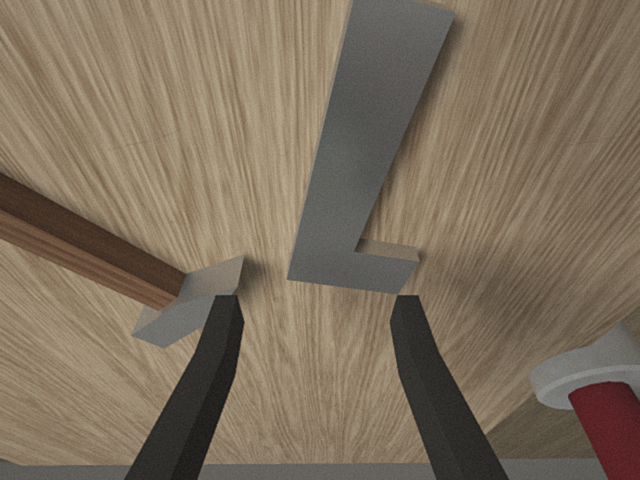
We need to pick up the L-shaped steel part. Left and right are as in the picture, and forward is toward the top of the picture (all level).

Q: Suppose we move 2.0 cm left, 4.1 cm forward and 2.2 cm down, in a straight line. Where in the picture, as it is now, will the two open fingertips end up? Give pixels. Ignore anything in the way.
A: (174, 191) and (344, 192)

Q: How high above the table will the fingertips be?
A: 2.9 cm

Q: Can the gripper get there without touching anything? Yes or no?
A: Yes

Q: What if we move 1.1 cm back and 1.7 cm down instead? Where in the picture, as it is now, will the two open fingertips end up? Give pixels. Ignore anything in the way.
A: (251, 291) and (383, 291)

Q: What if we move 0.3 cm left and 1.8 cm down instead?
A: (241, 273) and (379, 273)
